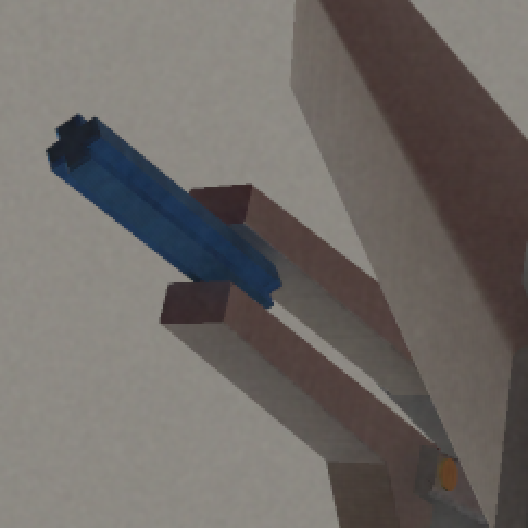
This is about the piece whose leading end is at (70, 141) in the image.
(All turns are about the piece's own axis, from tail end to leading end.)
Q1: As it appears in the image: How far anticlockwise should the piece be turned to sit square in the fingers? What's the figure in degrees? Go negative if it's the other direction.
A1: -31
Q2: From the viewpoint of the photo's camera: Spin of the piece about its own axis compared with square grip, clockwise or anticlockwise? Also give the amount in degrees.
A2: anticlockwise, 31°
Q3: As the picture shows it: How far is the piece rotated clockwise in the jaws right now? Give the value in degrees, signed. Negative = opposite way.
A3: -31
